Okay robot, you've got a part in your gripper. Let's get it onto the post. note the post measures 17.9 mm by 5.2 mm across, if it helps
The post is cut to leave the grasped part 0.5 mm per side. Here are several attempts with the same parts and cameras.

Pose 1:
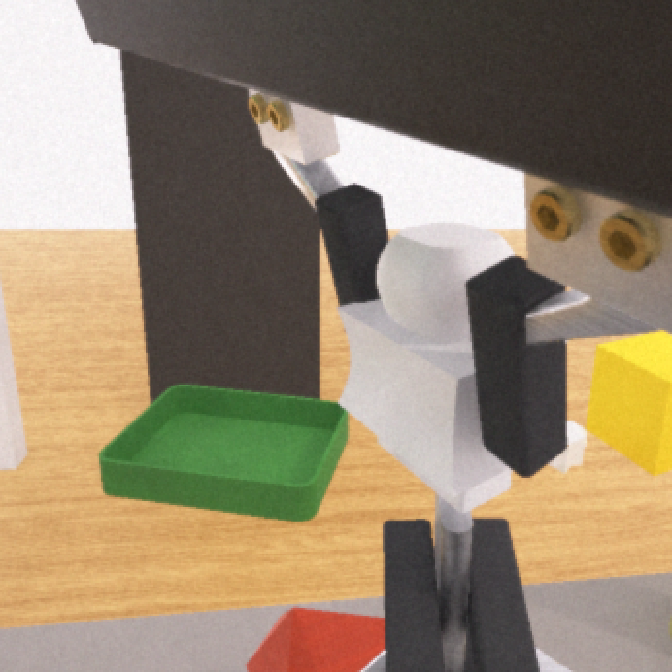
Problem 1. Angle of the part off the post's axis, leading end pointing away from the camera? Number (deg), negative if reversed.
0.9
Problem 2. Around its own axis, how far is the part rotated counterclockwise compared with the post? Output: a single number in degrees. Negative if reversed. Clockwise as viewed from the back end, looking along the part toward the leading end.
36.0
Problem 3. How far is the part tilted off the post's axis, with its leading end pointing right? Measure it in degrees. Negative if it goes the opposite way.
-0.1
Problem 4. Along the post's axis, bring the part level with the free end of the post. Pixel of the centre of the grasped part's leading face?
[438, 492]

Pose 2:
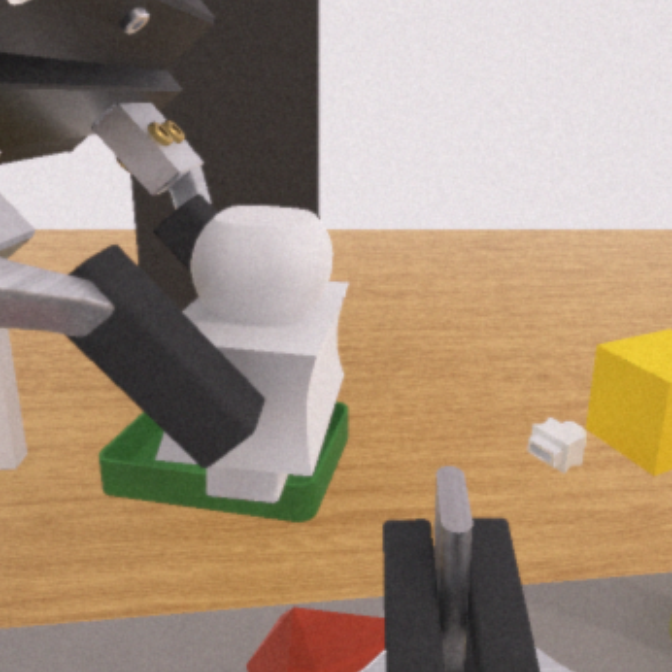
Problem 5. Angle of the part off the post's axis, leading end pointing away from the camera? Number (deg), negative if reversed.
0.4
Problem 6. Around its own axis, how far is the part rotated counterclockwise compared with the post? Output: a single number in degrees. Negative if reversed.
-3.5
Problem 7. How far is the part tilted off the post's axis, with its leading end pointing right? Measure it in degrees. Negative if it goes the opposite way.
-3.5
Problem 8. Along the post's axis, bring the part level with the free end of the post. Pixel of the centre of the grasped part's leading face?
[264, 498]

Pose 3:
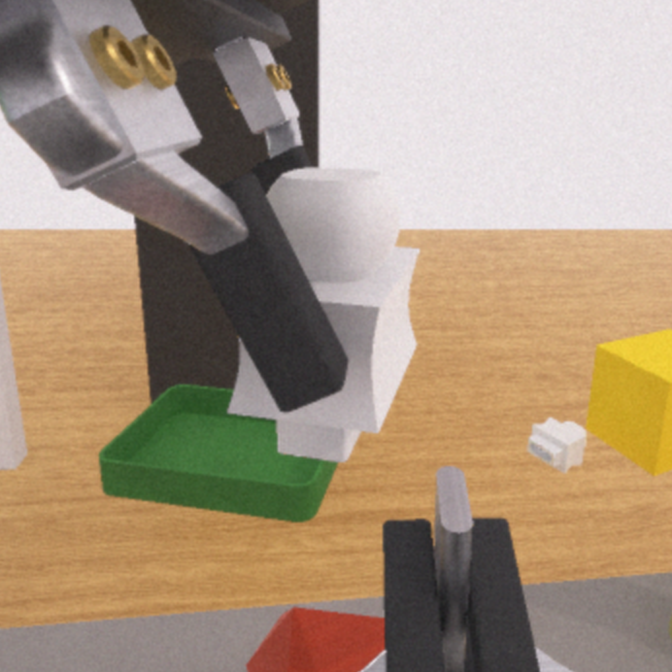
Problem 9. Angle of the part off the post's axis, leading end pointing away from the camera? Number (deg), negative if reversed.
-0.3
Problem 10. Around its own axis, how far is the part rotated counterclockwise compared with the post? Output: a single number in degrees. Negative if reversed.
-11.7
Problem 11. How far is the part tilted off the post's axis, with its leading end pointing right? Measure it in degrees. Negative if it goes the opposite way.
-0.5
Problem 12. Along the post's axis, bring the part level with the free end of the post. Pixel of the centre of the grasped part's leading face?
[335, 493]
